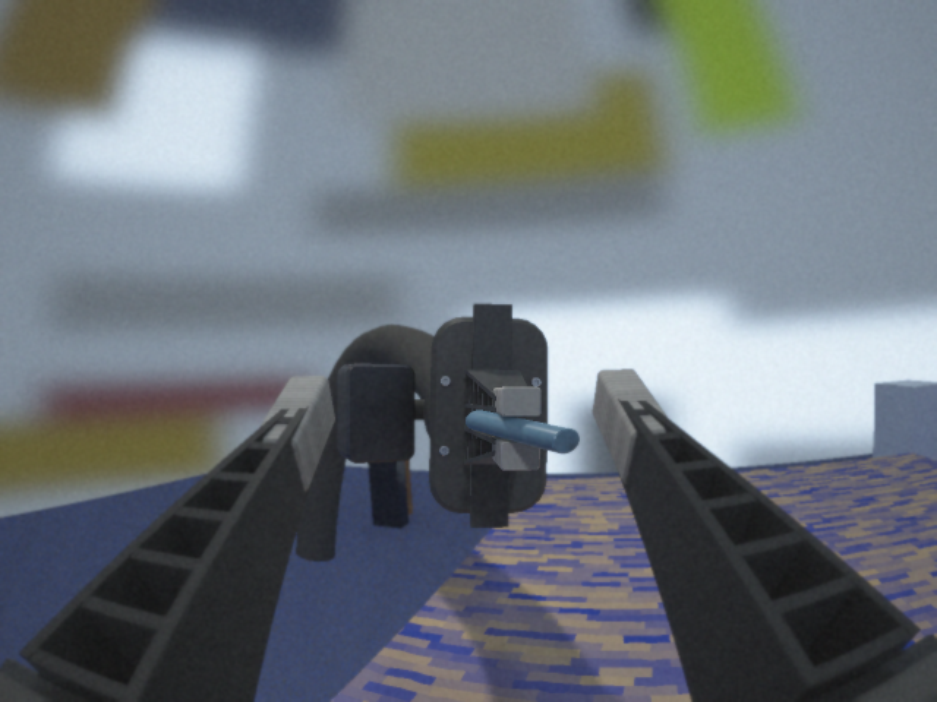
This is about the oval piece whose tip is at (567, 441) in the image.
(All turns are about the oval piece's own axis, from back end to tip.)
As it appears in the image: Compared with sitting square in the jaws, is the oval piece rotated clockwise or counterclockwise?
Counterclockwise
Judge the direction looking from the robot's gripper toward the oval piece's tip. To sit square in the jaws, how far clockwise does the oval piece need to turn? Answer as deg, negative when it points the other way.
-5
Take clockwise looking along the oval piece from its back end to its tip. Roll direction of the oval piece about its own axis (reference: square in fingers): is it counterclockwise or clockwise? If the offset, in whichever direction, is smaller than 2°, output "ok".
Clockwise
